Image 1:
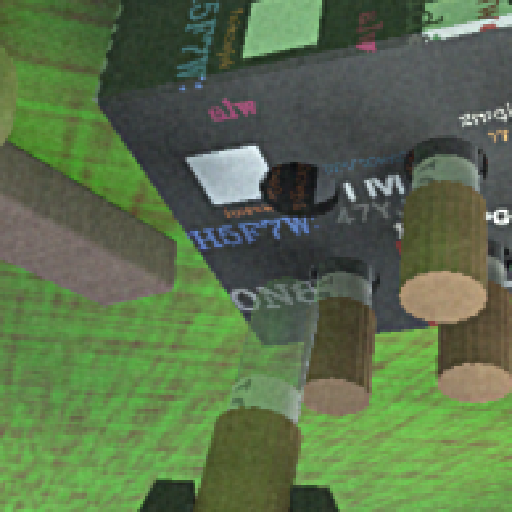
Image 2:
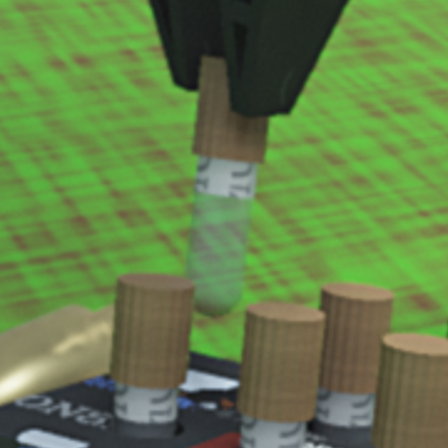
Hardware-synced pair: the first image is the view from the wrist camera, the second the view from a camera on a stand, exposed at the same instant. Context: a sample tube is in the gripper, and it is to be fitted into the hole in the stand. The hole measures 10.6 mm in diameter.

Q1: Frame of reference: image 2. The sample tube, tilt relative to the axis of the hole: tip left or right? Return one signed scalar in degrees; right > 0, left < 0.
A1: -1.3
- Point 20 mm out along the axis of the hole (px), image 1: x=283, y=319
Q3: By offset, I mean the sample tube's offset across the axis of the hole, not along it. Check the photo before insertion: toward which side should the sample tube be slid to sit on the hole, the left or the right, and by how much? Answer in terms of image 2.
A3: The right, 3 mm
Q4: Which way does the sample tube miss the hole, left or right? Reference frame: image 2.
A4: left
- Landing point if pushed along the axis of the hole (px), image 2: x=202, y=401
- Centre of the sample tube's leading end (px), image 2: x=210, y=316
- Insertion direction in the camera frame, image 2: [-0.14, 0.95, 0.27]
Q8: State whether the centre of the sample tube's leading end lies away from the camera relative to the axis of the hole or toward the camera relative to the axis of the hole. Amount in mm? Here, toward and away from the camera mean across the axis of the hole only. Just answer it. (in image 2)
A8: 2 mm toward
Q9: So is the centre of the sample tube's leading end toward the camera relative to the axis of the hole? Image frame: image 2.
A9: Yes
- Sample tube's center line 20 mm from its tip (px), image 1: x=262, y=418
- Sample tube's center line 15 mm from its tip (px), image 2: x=222, y=208
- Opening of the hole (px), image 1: x=299, y=191
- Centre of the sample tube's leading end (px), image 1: x=291, y=286
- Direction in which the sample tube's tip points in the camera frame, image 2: [-0.14, 0.98, 0.16]
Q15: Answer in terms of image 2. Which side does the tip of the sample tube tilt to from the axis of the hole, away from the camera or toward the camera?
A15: Toward
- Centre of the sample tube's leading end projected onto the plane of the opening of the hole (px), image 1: x=300, y=210
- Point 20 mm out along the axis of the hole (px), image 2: x=235, y=260
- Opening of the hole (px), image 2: x=222, y=398
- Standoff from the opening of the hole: 12 mm
